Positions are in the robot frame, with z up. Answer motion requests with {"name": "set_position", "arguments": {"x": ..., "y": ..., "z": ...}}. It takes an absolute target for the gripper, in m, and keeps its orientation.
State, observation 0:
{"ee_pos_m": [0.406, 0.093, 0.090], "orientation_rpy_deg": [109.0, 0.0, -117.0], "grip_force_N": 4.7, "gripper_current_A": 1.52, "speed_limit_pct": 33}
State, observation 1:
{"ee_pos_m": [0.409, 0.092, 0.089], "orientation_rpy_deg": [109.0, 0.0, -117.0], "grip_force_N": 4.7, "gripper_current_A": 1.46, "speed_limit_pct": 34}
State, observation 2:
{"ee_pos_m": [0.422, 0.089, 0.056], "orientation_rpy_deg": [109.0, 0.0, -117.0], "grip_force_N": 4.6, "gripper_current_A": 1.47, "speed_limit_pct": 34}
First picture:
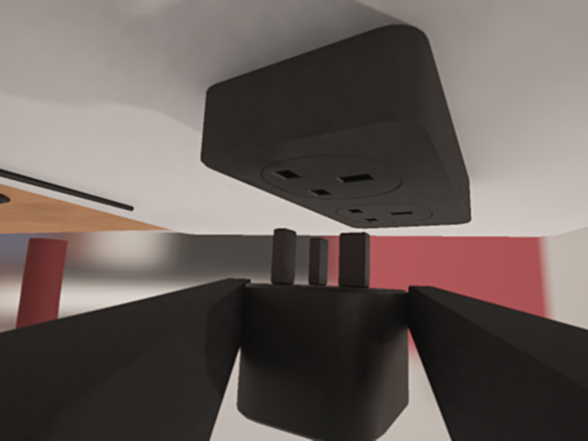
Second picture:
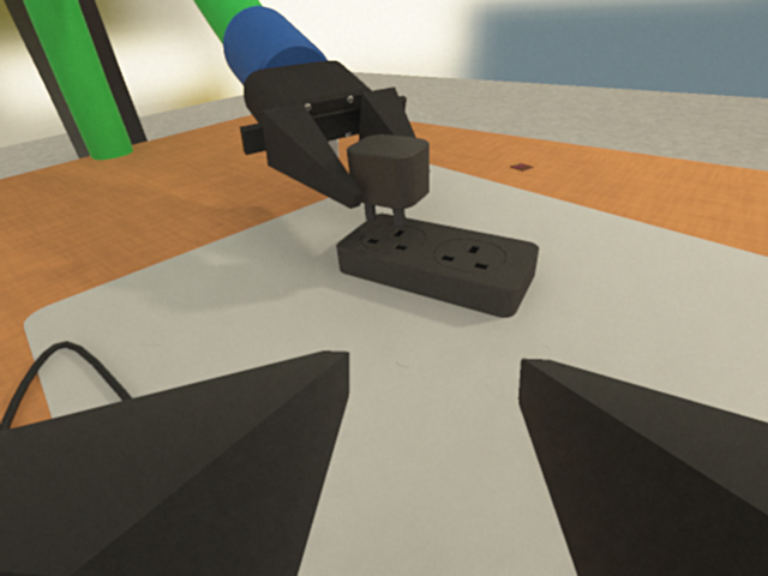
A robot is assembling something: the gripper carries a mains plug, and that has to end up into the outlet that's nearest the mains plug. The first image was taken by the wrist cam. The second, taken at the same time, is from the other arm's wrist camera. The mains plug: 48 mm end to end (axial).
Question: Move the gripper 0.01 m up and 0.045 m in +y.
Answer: {"name": "set_position", "arguments": {"x": 0.422, "y": 0.134, "z": 0.066}}
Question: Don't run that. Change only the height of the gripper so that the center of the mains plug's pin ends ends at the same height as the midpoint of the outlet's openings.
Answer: {"name": "set_position", "arguments": {"x": 0.422, "y": 0.089, "z": 0.040}}
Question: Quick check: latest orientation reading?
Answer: [109.0, 0.0, -117.0]
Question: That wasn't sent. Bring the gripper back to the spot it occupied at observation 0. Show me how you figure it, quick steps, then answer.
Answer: Now at [0.422, 0.089, 0.056]
Move by [-0.016, 0.004, 0.034]
x: 0.422 - 0.016 = 0.406
y: 0.089 + 0.004 = 0.093
z: 0.056 + 0.034 = 0.090
Answer: {"name": "set_position", "arguments": {"x": 0.406, "y": 0.093, "z": 0.090}}
